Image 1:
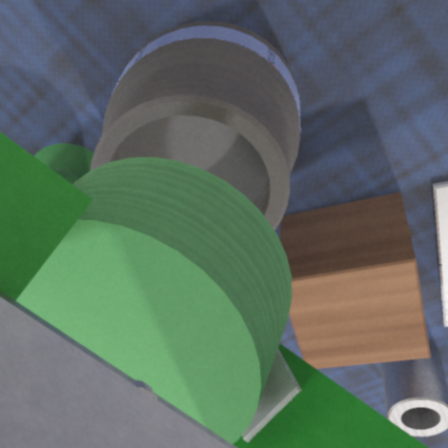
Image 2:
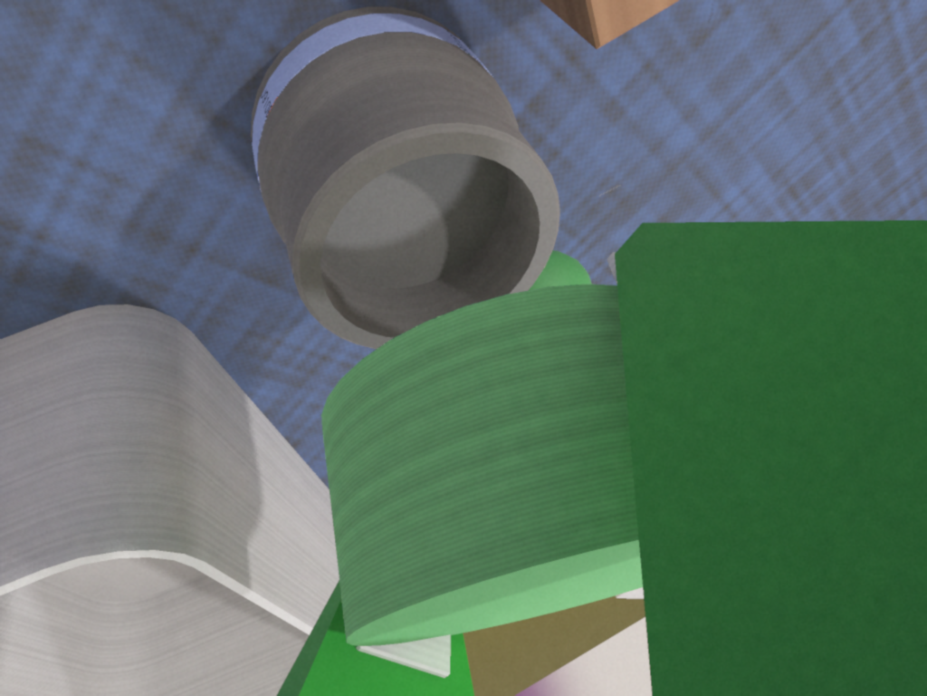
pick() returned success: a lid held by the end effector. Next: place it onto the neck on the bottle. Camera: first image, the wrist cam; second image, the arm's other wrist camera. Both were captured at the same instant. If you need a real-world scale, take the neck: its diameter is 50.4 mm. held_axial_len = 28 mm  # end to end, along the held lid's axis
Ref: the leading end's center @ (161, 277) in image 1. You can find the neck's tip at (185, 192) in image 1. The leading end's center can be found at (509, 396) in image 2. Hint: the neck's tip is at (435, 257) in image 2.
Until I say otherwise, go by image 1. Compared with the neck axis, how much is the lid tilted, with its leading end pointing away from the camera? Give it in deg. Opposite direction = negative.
5
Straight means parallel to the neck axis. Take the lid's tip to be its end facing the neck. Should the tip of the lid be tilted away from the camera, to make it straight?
No
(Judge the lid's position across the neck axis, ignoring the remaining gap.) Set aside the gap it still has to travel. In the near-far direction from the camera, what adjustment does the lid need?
Move it nearer the camera.
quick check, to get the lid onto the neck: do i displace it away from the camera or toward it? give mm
toward the camera, 1.5 mm
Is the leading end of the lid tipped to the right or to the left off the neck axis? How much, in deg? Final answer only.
right, 12°
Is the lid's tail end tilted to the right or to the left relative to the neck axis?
left
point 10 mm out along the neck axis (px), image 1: (180, 214)
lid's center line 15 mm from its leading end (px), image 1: (135, 316)
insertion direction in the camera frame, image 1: [0.24, -0.64, 0.73]
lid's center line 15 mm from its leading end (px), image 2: (537, 492)
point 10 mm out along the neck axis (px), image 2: (452, 293)
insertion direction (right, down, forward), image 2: [-0.32, -0.71, 0.62]
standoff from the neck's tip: 32.9 mm
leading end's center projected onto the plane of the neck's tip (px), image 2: (442, 260)
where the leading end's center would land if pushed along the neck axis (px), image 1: (181, 196)
